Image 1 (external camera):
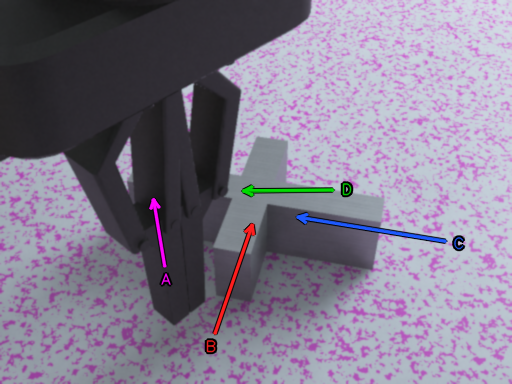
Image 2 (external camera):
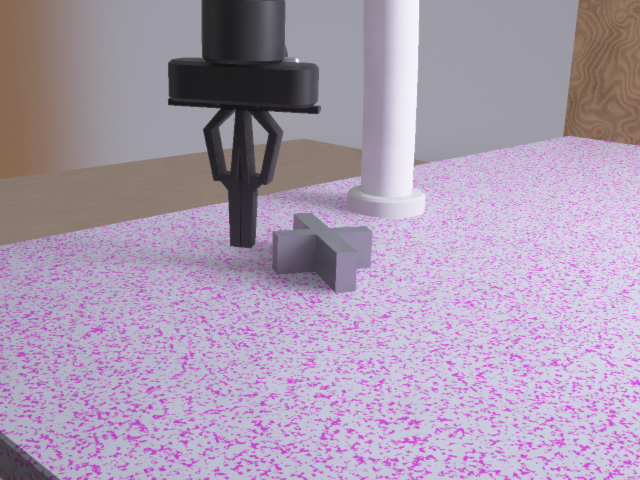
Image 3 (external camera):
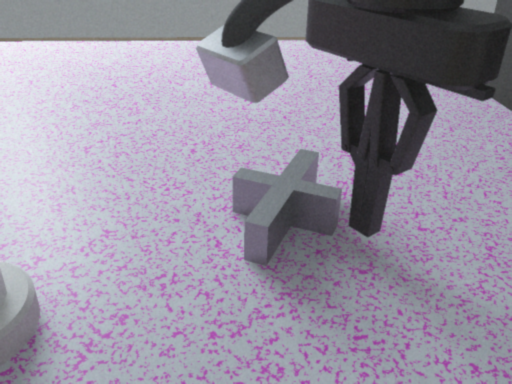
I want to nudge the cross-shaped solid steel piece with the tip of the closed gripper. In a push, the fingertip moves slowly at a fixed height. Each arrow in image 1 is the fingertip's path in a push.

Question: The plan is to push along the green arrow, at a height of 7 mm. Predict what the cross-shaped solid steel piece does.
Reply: It slides, and turns counterclockwise by about 30° (seen from above).
